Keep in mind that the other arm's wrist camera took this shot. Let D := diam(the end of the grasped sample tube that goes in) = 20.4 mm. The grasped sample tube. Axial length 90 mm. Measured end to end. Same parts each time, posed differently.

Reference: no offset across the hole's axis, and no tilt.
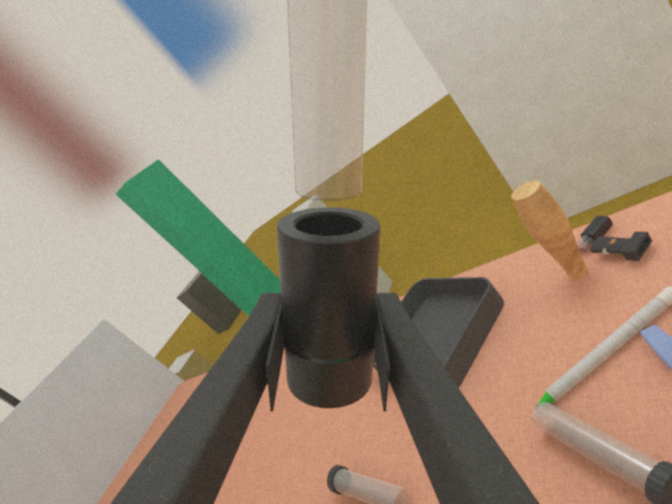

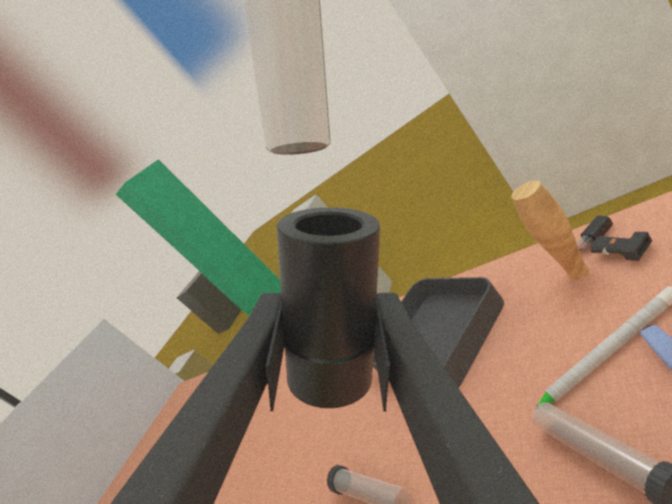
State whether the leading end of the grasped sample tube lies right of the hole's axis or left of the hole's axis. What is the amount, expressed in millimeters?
8.8 mm left
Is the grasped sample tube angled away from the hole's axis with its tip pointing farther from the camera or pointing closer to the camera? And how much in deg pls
2.1 degrees farther
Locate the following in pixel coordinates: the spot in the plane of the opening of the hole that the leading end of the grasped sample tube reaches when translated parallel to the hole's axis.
(301, 213)

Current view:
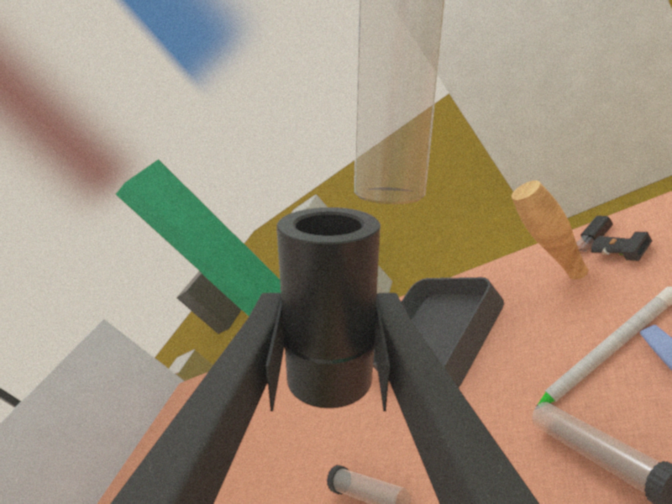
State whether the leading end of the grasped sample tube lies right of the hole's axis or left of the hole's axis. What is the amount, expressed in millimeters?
18.1 mm right
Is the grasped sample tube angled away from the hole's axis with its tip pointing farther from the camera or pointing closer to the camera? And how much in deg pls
0.6 degrees closer
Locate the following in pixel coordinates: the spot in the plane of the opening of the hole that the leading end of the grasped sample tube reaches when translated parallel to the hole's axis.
(387, 229)

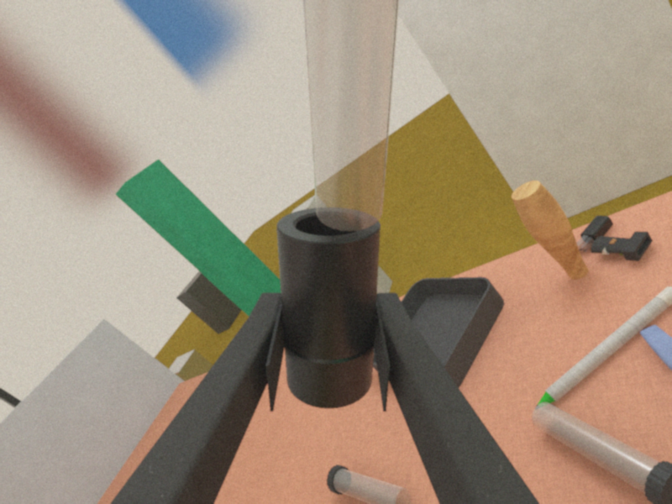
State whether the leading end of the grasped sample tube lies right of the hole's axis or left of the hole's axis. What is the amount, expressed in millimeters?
6.4 mm right
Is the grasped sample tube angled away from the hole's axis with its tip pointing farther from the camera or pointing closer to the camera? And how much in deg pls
18.4 degrees farther
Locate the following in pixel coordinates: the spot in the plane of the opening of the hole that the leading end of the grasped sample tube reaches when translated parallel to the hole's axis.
(348, 223)

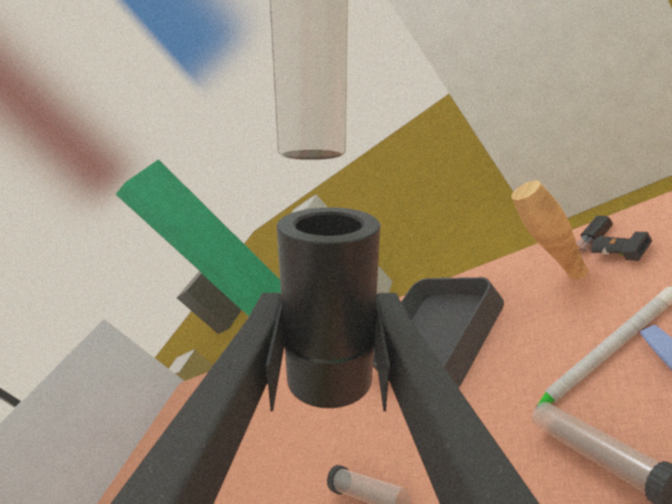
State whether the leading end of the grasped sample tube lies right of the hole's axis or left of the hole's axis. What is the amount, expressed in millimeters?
4.8 mm left
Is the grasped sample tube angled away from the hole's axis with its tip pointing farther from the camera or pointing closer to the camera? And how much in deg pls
0.6 degrees closer
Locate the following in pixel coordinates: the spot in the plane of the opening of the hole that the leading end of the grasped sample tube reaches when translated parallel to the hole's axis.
(313, 220)

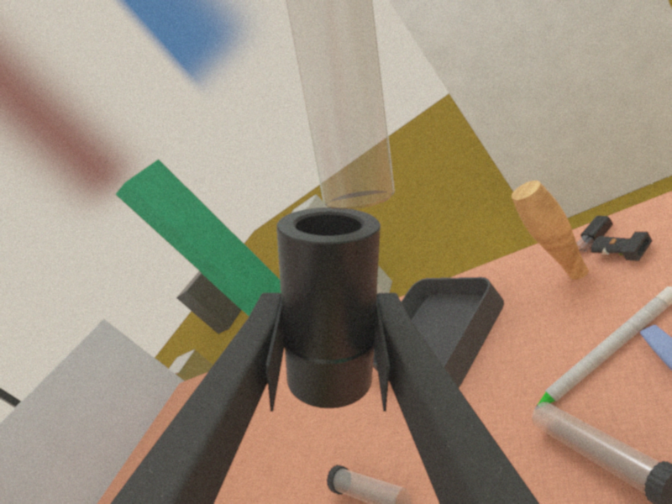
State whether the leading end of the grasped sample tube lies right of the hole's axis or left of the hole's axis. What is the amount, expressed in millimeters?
9.1 mm right
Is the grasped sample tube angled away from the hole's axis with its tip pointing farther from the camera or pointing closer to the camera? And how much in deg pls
1.8 degrees closer
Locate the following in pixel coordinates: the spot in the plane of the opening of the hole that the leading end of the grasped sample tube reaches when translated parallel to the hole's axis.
(358, 232)

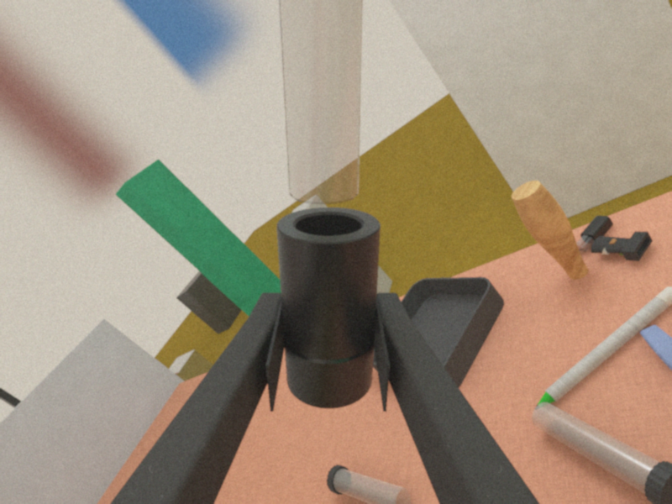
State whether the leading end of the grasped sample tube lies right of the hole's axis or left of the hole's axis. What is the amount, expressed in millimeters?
1.4 mm left
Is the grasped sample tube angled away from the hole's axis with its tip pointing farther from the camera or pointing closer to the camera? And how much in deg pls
0.0 degrees
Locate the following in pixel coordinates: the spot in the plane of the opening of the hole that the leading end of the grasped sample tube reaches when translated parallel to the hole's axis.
(324, 228)

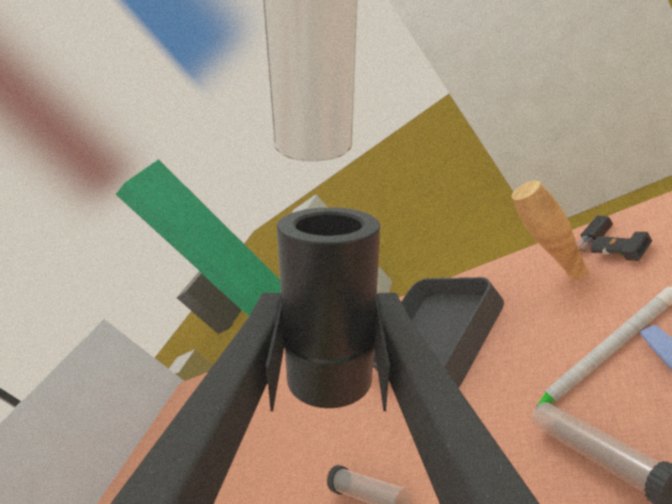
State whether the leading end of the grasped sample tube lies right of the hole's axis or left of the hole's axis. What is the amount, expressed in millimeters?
4.1 mm left
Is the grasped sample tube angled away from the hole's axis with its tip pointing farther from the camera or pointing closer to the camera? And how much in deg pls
11.5 degrees farther
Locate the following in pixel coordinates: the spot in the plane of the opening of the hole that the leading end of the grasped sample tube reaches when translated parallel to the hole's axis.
(315, 236)
